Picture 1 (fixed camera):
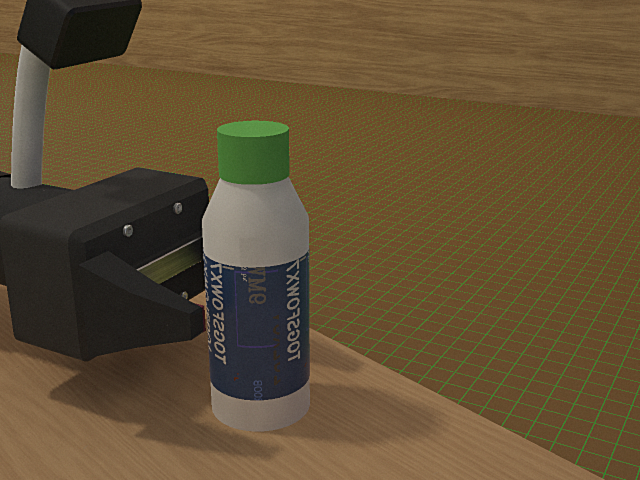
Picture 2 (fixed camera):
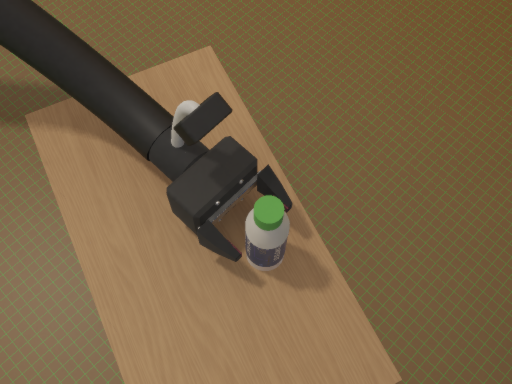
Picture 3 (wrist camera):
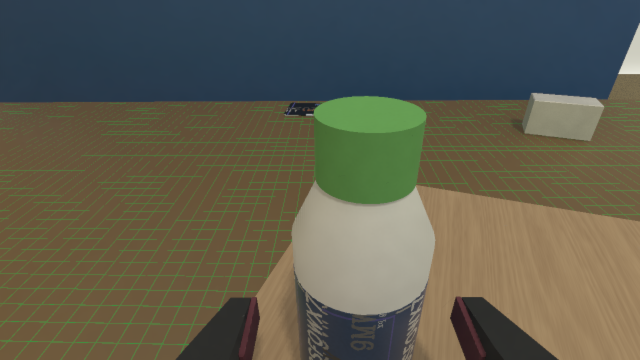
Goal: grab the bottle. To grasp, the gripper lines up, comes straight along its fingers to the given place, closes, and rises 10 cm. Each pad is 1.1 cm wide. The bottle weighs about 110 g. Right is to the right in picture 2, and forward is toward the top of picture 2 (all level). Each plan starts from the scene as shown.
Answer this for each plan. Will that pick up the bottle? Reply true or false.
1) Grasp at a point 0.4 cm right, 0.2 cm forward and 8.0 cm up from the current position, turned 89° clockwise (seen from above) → false
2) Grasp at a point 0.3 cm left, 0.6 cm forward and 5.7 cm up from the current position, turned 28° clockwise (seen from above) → false
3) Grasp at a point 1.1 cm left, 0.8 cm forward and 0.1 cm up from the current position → false
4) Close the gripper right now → true
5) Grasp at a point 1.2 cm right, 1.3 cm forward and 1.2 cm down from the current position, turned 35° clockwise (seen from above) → false
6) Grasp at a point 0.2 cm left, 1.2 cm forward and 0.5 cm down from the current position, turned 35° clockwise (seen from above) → false
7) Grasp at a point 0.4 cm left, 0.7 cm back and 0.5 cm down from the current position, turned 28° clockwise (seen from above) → true
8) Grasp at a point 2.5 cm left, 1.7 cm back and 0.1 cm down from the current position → false
